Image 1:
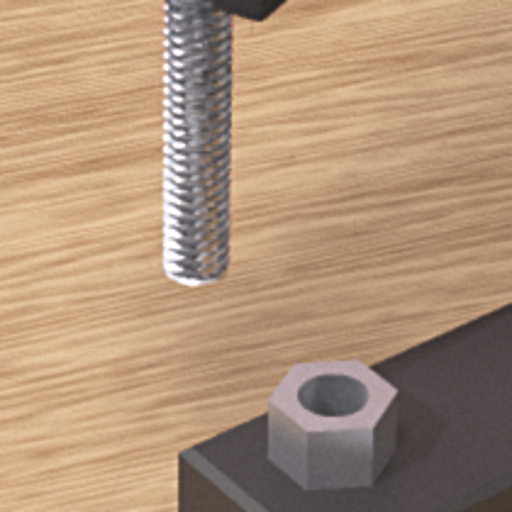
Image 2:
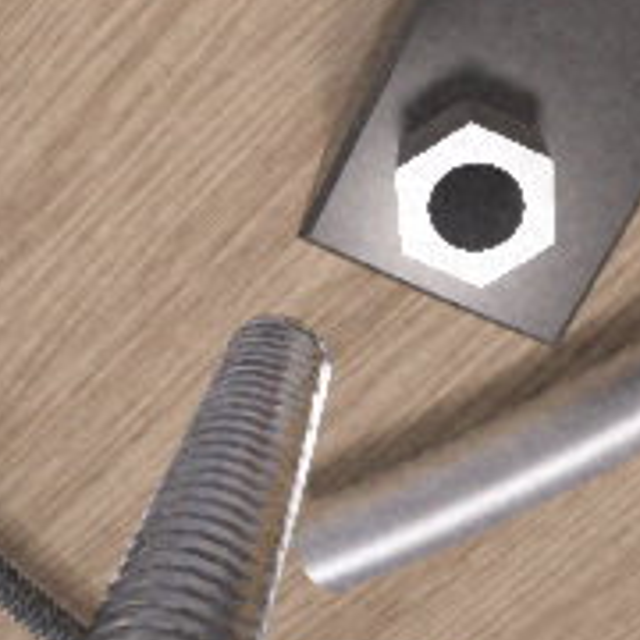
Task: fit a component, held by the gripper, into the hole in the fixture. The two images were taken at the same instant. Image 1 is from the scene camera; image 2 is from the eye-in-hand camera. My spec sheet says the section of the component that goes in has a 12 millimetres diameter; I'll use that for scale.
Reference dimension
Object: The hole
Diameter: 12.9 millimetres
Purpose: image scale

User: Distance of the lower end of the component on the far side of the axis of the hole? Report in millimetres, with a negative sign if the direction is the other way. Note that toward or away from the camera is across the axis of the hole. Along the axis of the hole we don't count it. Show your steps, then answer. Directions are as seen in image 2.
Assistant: Image 2: leading end at (278, 359), hole at (476, 207)
Image 1: leading end at (196, 270), hole at (333, 395)
Let g be the gap along the axis, d the offset away from image 2's camera, and s the offset to the right in image 2
s ≈ -21.9 mm
In image 2 it looks 14.7 mm out along the axis: 0.36 g + 0.91 d + 0.21 s = 14.7
In image 1 it looks 21.4 mm out along the axis: 0.8 g - 0.51 d - 0.31 s = 21.4
Solving: g = 25.4 mm, d = 11.2 mm
Answer: 11.2
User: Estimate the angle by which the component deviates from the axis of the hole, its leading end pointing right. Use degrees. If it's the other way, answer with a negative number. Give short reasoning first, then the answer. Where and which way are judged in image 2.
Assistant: Leading end at (278, 359)
30 mm back along its center line: (224, 507)
If it were straight, that would be at (232, 521)
The difference has a component of 8.3 px left
At about 11.73 px/mm, that's 8.3 / 11.73 = 0.7 mm
Its tail end leans asin(0.7 / 30) = 1° that way, so its leading end points right
Answer: 1
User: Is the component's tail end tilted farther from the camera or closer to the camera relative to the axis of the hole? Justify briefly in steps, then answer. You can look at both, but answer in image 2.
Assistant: If it were straight, the component would be seen about 31° from end-on
It's seen about 28° from end-on
Its tail end leans 31 - 28 = 3° closer to the camera, so its leading end points farther from the camera
Answer: Closer
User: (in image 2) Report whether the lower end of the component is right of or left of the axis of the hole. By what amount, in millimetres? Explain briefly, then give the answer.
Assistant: Leading end at (278, 359), hole at (476, 207)
Gap along the axis ≈ 25.4 mm
Pushed straight in, it lands at (304, 267)
Its miss has a component of 166.4 px left
Scale that way ≈ 7.61 px/mm
Offset = 166.4 / 7.61 = 21.9 mm
Answer: 21.9 mm left
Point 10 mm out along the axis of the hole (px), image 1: (334, 349)
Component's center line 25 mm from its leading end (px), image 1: (197, 146)
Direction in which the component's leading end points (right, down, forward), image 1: [-0.05, 0.89, 0.46]
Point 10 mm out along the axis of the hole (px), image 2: (480, 236)
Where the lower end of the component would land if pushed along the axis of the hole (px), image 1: (196, 386)
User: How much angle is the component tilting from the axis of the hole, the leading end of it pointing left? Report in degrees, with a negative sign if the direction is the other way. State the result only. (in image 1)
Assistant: 0
